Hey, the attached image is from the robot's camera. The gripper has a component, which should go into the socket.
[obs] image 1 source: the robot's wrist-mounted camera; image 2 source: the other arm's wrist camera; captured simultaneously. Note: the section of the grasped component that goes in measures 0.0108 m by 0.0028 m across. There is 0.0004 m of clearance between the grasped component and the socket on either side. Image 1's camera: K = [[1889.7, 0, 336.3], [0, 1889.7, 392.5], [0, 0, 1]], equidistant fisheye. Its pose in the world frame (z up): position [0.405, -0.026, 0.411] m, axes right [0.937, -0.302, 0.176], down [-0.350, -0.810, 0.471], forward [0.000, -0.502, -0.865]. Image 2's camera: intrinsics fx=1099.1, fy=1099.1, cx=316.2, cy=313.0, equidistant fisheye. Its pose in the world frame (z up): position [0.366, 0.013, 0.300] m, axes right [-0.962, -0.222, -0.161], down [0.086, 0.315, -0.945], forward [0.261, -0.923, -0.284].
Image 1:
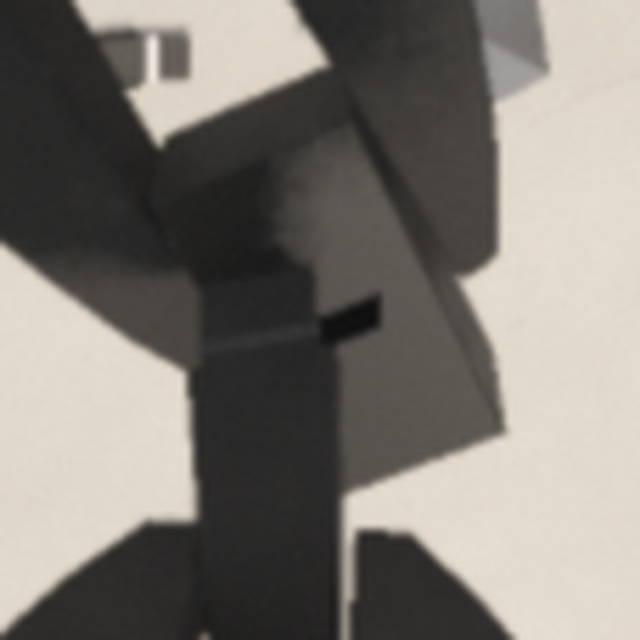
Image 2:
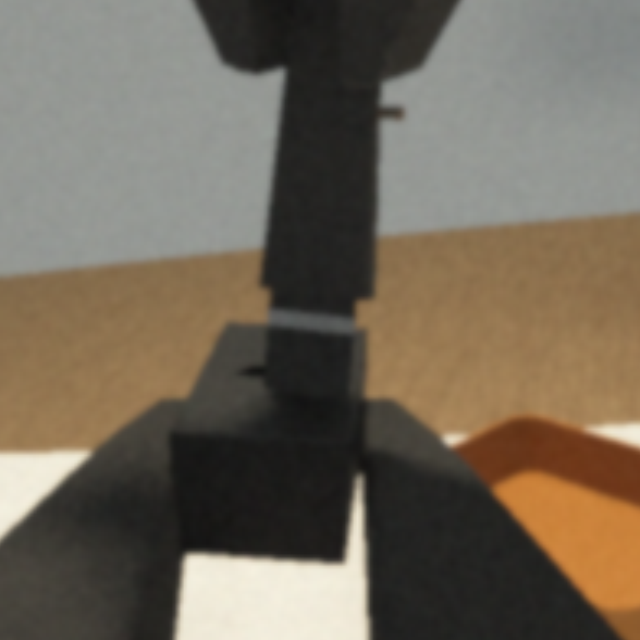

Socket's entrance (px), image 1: (332, 329)
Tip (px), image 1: (260, 287)
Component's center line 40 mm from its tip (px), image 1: (274, 621)
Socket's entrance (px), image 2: (283, 372)
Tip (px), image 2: (309, 392)
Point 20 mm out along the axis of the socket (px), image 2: (284, 217)
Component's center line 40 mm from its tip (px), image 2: (334, 53)
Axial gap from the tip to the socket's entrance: 0.5 mm
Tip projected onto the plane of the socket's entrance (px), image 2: (309, 396)
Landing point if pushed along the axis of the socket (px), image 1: (260, 285)
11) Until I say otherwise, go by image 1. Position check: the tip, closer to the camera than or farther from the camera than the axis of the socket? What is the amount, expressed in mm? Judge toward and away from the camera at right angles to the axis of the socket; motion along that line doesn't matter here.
Closer, 4.5 mm
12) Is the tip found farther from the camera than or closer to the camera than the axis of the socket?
Closer
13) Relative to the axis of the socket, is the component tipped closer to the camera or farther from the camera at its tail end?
Farther
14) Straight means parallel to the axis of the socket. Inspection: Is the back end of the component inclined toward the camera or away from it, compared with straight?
The back end is inclined 12° away from the camera.
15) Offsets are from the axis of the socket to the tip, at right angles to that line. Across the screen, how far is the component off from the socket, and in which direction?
6.8 mm to the left
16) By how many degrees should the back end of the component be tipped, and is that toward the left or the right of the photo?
3°, toward the left.
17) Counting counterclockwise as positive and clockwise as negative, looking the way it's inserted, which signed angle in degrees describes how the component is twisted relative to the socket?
-14°
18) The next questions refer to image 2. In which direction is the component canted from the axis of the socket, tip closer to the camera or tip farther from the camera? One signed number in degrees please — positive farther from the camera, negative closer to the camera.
-12
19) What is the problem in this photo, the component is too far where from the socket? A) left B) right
B
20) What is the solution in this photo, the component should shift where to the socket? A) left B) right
A
